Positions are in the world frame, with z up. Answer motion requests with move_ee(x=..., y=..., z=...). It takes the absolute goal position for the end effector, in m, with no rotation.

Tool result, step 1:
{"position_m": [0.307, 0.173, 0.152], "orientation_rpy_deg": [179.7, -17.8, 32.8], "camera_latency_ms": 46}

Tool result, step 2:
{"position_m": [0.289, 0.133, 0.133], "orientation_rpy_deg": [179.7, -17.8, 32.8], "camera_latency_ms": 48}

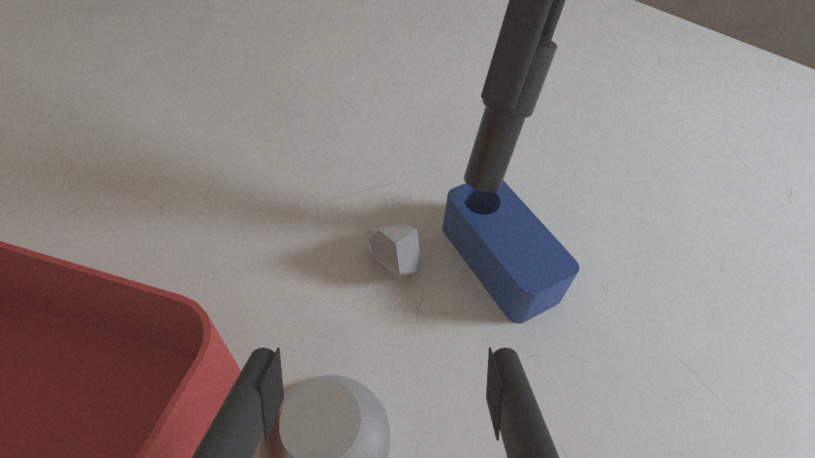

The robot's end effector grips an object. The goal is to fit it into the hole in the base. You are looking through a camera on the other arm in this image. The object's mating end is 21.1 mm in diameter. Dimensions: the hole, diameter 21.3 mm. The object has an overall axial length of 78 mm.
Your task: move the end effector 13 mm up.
move_ee(x=0.289, y=0.133, z=0.146)

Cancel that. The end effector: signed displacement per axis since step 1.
[-0.018, -0.040, -0.019]

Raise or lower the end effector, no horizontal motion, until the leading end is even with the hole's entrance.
move_ee(x=0.289, y=0.133, z=0.119)
